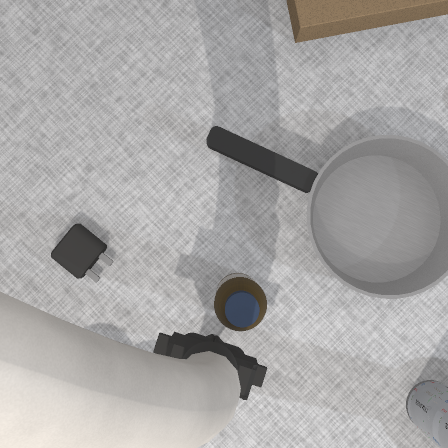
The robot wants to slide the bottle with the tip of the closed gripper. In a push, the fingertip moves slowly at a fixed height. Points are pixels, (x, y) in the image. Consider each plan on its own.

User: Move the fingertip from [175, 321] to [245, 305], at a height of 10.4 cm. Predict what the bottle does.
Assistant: It starts to tip over.

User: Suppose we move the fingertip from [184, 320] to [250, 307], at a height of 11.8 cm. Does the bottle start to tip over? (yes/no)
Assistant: yes
